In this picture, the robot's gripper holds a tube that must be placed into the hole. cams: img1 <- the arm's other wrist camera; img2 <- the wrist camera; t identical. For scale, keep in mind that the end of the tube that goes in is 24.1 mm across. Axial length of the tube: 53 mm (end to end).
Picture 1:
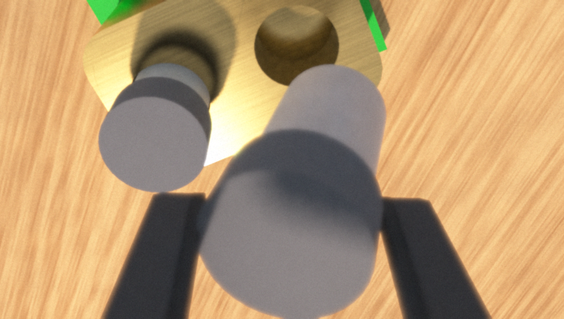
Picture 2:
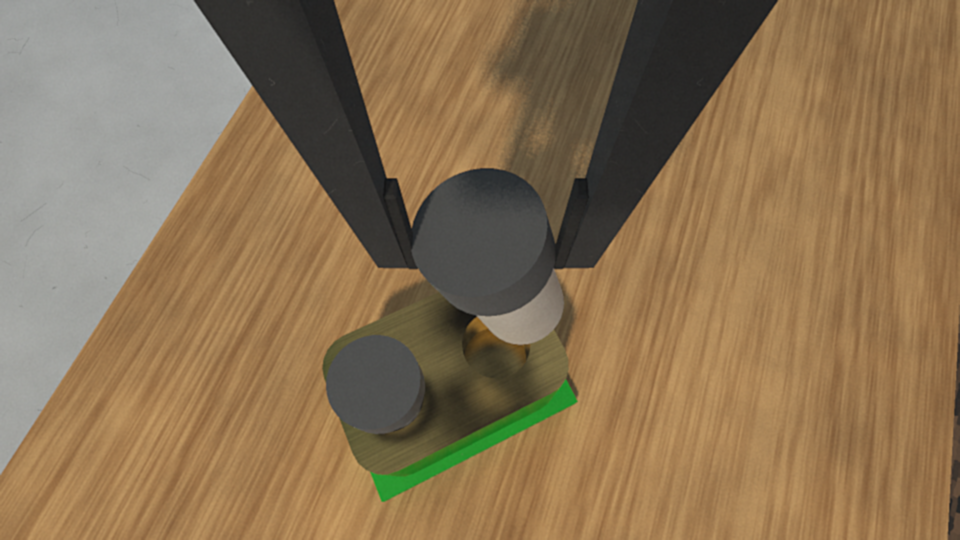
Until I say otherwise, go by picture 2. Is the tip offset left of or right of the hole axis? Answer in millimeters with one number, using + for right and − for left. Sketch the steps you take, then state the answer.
Tip at (522, 304), hole at (496, 344)
Gap along the axis ≈ 46.2 mm
Pushed straight in, it lands at (514, 342)
Its miss has a component of 18.7 px right
Scale that way ≈ 2.71 px/mm
Offset = 18.7 / 2.71 = 6.9 mm
Final answer: 6.9

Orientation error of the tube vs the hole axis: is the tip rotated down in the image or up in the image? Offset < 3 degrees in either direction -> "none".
none

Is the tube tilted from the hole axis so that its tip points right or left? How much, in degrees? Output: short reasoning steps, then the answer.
Tip at (522, 304)
50 mm back along its center line: (480, 235)
If it were straight, that would be at (537, 230)
The difference has a component of 57.2 px left
At about 4.8 px/mm, that's 57.2 / 4.8 = 11.9 mm
Its back end leans asin(11.9 / 50) = 14° that way, so its tip points right
Final answer: 14 degrees right

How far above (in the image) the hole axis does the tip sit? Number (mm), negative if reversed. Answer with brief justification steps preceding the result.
Tip at (522, 304), hole at (496, 344)
Gap along the axis ≈ 46.2 mm
Pushed straight in, it lands at (514, 342)
Its miss has a component of 1.2 px up in the image
Scale that way ≈ 2.65 px/mm
Offset = 1.2 / 2.65 = 0.5 mm
Final answer: 0.5
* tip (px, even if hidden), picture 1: (333, 112)
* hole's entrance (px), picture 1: (296, 47)
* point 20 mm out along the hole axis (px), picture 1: (299, 72)
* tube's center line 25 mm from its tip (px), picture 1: (314, 164)
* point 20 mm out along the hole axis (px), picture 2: (497, 329)
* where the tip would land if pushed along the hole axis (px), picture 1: (320, 46)

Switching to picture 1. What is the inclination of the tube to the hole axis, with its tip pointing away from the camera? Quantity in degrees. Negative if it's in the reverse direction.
2

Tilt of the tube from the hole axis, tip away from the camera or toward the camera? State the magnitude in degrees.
2 degrees away

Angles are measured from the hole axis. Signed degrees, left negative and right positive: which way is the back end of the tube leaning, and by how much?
-14°

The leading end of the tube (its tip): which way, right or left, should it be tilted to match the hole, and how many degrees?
Left, 14°
